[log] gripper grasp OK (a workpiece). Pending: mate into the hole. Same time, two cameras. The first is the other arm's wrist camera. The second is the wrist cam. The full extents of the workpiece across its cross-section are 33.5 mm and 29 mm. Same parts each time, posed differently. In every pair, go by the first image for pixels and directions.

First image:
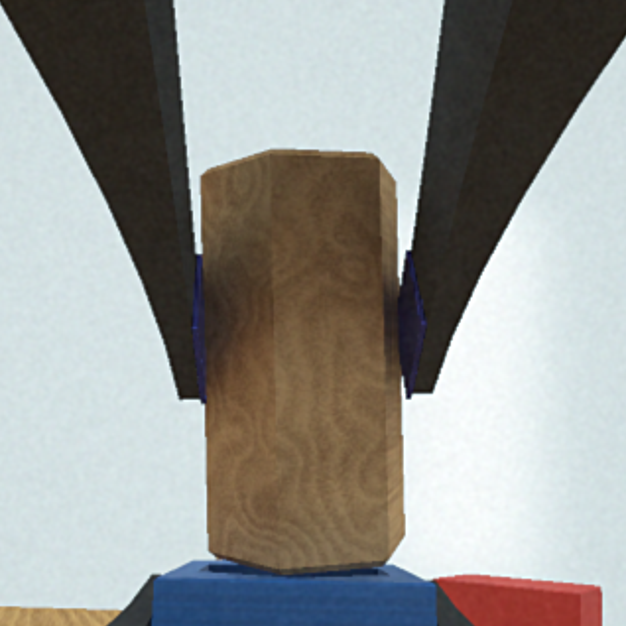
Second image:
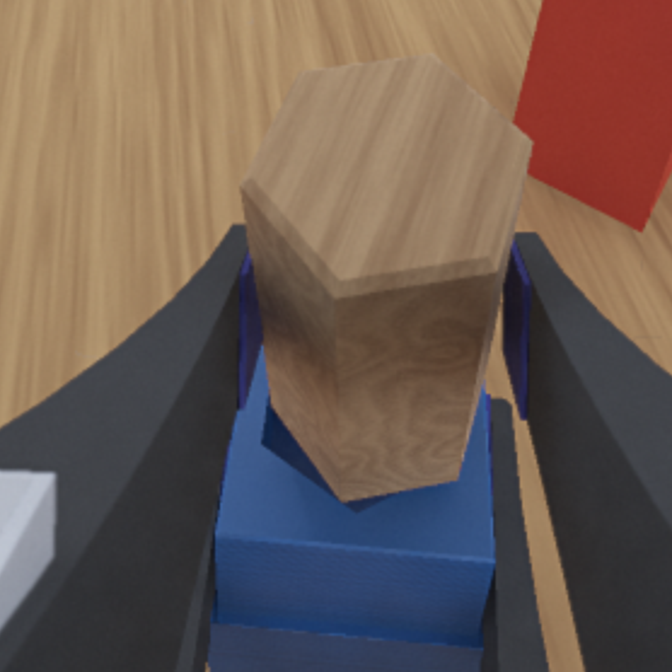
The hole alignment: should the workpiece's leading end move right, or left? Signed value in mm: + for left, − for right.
2.6

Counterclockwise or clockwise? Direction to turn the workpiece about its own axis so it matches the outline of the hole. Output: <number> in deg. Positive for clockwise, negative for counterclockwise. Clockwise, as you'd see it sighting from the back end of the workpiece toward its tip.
-17

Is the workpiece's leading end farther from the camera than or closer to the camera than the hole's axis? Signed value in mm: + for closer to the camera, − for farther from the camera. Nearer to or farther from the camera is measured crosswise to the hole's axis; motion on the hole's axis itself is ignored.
0.2

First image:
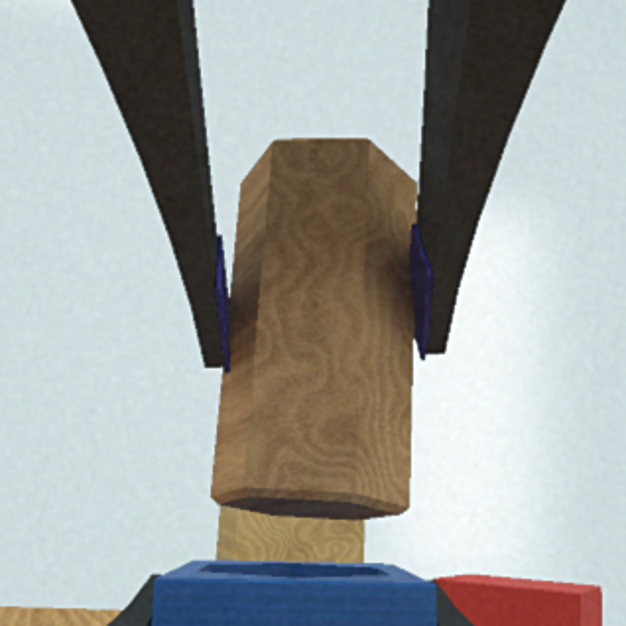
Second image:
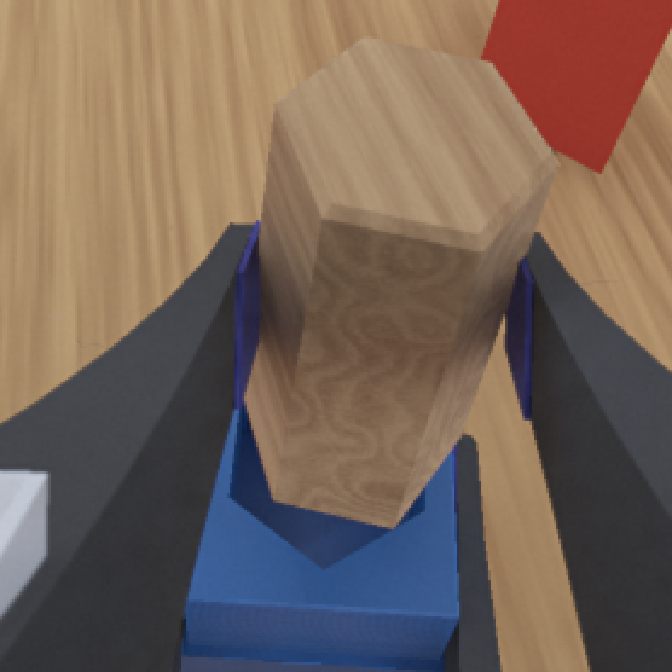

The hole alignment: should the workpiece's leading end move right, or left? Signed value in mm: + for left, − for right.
2.2

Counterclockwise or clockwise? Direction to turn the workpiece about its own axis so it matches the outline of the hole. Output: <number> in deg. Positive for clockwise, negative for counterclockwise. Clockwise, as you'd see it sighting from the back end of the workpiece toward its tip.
22

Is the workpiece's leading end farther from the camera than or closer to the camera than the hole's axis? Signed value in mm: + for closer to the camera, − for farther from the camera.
-0.2

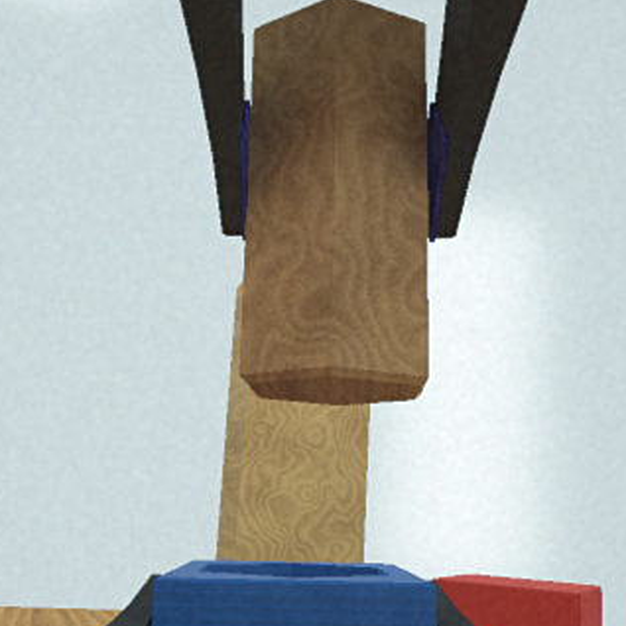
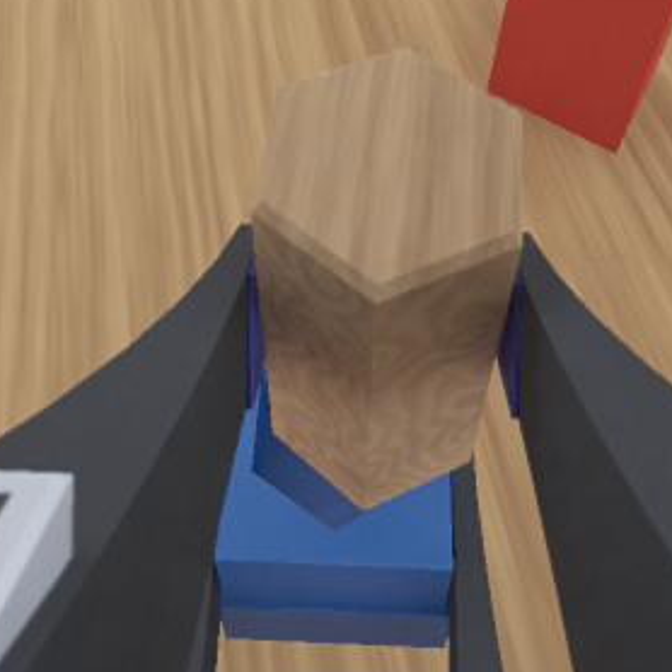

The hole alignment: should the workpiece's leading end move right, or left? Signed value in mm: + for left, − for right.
6.4

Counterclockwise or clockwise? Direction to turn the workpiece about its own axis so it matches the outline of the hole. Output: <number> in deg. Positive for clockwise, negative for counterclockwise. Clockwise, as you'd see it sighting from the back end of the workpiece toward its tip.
-5

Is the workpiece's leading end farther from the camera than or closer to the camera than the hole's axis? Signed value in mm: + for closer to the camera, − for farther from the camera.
5.9

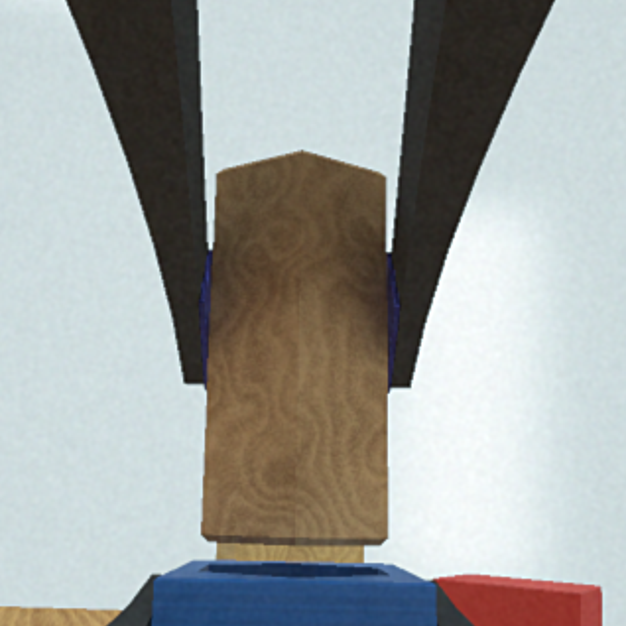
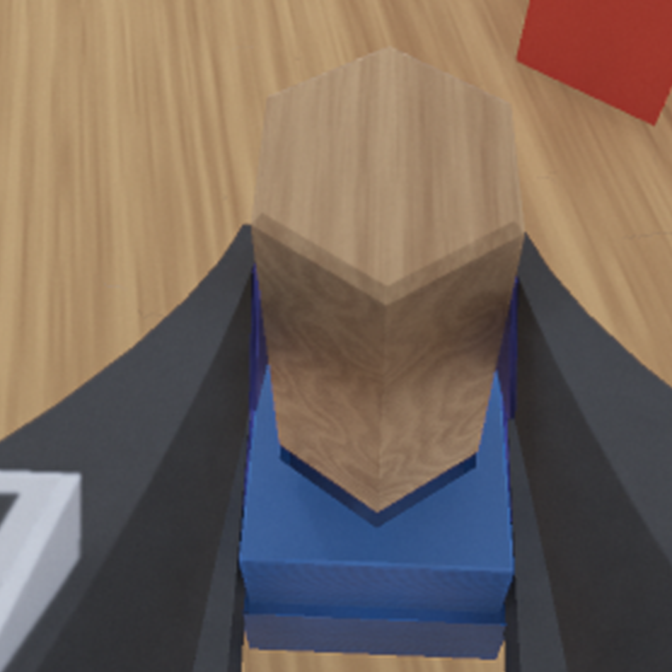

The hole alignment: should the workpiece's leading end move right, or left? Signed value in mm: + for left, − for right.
0.0

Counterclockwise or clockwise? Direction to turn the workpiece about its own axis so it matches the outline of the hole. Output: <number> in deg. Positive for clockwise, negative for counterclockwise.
0

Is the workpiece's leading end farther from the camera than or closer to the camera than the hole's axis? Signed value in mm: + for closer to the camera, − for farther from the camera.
-0.1

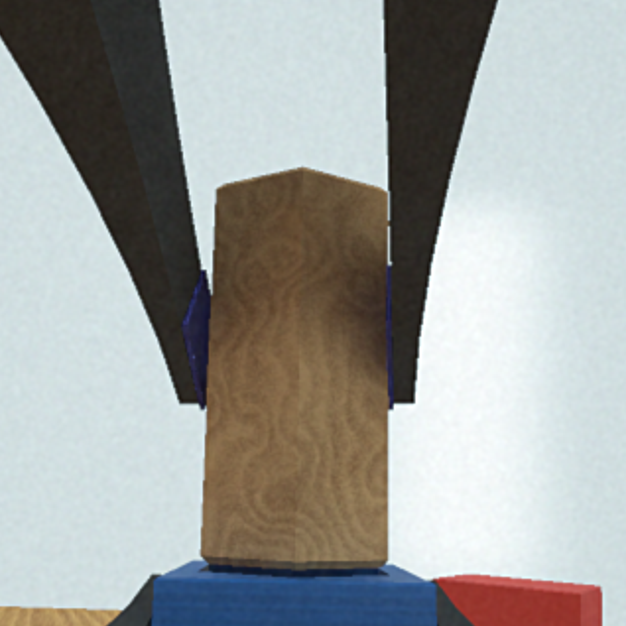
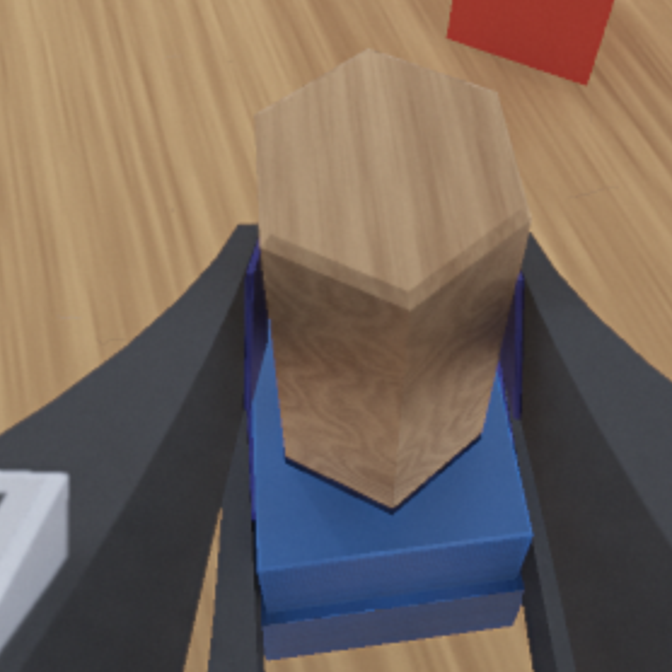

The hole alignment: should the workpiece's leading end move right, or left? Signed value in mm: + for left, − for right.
0.0

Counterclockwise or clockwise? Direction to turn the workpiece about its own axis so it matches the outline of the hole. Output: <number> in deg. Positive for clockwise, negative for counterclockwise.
0

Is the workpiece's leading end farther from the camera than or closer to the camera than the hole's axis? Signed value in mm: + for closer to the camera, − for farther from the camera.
0.0
